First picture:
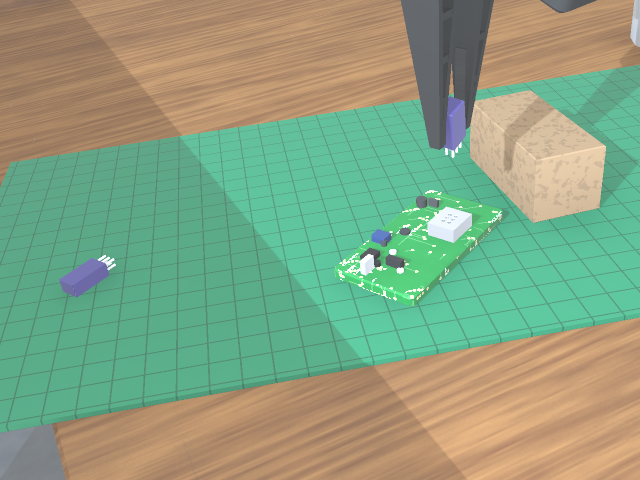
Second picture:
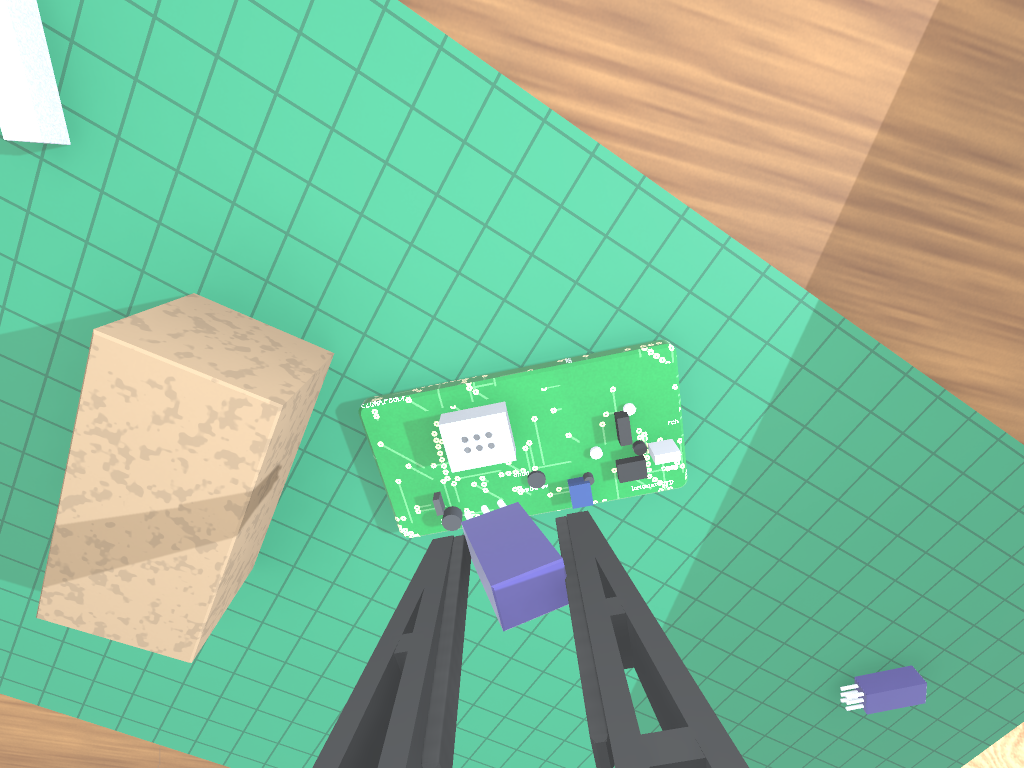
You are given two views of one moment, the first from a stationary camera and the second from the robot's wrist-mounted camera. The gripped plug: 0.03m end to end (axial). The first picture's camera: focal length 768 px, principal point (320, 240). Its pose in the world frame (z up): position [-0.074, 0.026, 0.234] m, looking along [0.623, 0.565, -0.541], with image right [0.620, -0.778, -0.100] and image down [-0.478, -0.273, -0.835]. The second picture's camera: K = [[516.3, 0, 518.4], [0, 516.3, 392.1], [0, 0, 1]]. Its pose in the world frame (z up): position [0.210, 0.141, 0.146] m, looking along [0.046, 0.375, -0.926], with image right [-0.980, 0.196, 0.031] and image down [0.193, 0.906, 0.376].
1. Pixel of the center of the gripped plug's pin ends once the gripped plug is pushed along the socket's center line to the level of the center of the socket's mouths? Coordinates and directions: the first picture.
(453, 225)
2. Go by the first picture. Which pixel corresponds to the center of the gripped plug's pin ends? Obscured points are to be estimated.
(453, 150)
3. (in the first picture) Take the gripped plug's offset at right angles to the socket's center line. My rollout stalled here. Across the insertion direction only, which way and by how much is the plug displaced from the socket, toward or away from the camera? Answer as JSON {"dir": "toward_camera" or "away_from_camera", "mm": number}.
{"dir": "toward_camera", "mm": 6.9}
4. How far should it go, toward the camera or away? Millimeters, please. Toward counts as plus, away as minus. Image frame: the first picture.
-6.9 mm
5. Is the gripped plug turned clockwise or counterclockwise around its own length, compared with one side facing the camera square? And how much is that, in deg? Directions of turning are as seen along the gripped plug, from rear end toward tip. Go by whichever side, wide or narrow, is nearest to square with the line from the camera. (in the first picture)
Unclear from this view: somewhere between 41° clockwise and 13° clockwise. A closer look or another angle would help.
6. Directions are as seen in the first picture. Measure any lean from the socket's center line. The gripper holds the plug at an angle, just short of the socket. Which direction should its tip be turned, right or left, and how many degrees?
Left, 2 degrees
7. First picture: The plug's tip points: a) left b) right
b
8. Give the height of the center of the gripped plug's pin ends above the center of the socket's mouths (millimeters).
43.8 mm
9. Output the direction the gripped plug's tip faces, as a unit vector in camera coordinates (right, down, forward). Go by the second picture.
[-0.30, -0.18, 0.94]
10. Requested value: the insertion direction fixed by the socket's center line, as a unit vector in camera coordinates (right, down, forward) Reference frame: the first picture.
[0.10, 0.84, 0.54]
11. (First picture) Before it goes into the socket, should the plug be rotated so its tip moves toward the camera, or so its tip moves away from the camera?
It should be rotated so its tip moves toward the camera.
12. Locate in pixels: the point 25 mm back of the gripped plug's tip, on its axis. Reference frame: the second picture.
(523, 578)
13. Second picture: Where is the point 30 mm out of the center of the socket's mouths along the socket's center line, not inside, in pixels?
(472, 503)
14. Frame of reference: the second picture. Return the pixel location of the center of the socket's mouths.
(477, 443)
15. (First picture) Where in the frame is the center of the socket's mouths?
(449, 218)
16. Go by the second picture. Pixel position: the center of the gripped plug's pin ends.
(486, 515)
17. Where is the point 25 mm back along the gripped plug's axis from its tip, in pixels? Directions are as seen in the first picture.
(451, 113)
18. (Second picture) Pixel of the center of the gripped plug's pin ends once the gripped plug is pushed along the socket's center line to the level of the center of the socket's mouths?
(490, 423)
